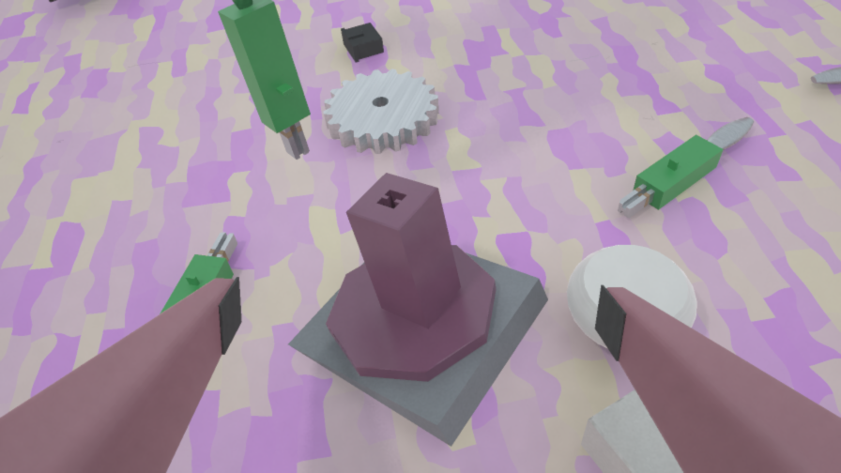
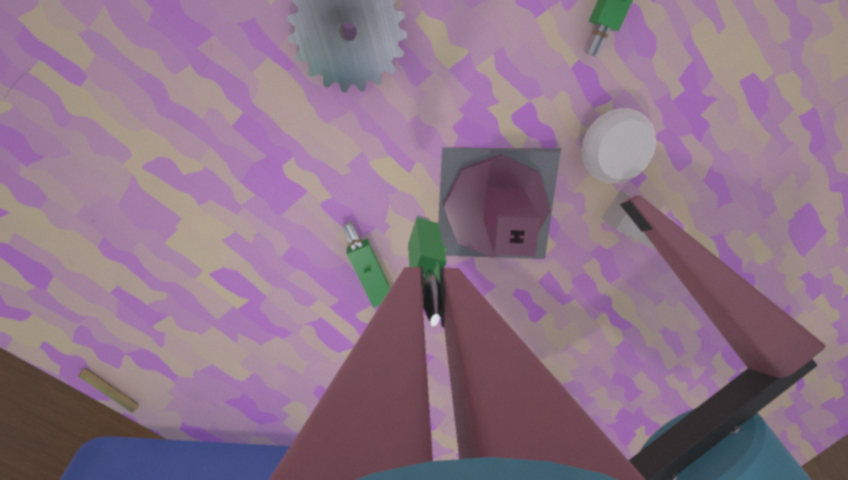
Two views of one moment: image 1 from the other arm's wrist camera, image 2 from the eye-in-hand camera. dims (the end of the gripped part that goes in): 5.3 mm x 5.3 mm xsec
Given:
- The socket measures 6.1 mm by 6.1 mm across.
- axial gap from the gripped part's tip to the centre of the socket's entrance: 0.3 mm
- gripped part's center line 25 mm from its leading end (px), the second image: (424, 245)

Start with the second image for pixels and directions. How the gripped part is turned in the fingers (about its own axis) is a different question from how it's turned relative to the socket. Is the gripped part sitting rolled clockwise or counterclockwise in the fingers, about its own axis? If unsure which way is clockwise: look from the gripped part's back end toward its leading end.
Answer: clockwise
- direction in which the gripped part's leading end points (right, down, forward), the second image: [-0.07, -0.38, 0.92]
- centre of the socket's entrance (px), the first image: (391, 198)

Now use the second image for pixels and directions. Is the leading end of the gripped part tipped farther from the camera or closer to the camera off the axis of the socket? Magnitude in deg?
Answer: 1 degree closer

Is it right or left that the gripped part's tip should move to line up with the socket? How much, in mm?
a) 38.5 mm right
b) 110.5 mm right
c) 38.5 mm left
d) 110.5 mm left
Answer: a

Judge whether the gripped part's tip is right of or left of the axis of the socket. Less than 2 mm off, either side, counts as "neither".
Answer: left
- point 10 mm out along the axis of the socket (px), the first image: (383, 169)

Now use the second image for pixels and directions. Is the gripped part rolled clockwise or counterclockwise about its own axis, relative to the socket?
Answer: clockwise

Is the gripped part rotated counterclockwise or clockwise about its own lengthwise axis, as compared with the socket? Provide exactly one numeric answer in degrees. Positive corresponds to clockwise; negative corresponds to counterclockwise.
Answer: 14
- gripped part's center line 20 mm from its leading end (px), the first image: (279, 99)
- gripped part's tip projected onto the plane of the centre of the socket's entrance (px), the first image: (299, 154)
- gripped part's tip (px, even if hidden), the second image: (421, 221)
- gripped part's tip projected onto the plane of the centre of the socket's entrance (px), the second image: (421, 221)

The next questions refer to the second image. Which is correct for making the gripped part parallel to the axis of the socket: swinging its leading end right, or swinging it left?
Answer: right

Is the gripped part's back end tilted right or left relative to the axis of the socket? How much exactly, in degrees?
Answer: 3 degrees right
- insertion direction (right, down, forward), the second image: [-0.01, -0.38, 0.92]

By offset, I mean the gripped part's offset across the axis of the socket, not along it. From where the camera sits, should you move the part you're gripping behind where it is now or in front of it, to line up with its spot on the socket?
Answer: Behind

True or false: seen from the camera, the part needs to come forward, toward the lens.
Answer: False
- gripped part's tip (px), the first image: (298, 153)
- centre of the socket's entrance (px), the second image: (517, 236)
